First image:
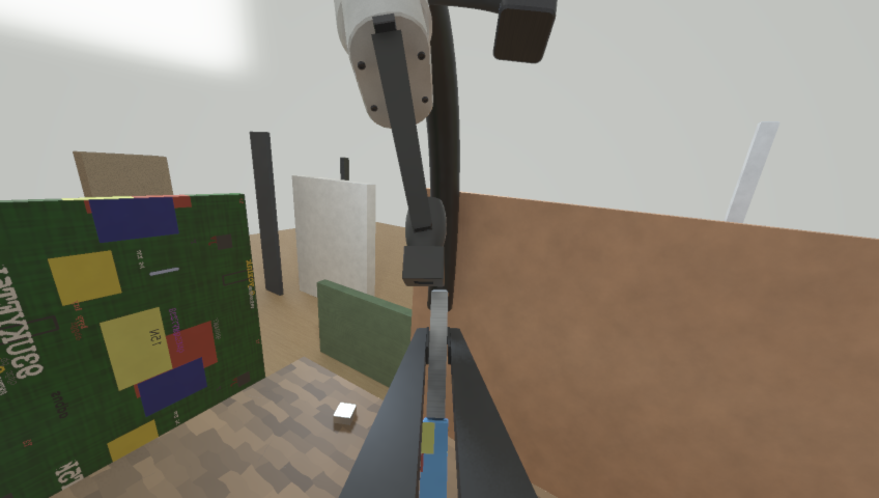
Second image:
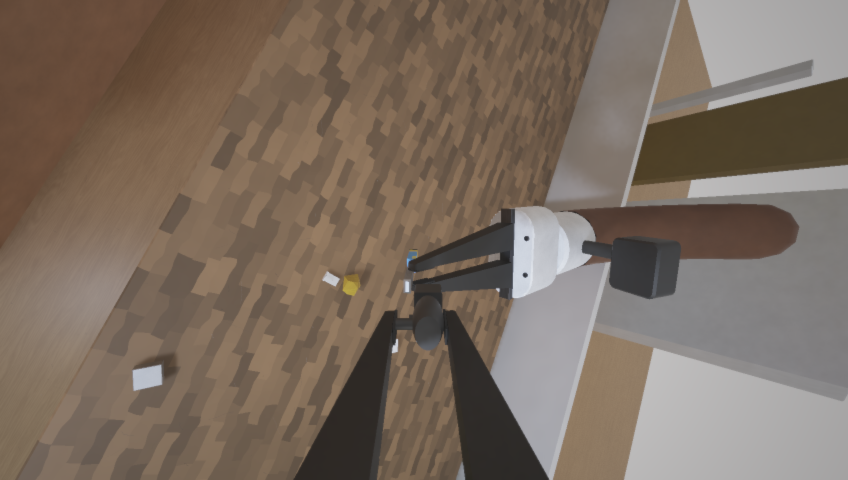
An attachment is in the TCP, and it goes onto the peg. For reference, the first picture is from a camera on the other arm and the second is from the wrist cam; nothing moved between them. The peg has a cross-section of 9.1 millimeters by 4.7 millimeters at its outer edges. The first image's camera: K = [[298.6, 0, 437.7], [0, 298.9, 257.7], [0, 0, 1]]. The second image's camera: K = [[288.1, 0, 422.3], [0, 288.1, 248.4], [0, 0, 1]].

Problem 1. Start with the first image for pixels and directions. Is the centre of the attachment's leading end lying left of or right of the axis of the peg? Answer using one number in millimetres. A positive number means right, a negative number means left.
-9
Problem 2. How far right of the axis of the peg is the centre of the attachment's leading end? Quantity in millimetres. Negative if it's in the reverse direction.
-9
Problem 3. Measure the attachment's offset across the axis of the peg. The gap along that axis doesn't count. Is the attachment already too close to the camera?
Yes
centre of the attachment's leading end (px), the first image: [423, 282]
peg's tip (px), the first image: [439, 290]
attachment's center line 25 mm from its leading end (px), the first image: [425, 238]
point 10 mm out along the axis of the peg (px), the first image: [440, 273]
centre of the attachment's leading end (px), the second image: [428, 299]
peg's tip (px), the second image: [407, 286]
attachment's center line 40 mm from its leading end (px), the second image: [427, 326]
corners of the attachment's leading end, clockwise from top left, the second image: [415, 283], [441, 283], [440, 315], [415, 315]
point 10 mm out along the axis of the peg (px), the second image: [406, 291]
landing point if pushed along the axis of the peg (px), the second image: [428, 299]
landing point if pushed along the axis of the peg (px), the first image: [423, 284]
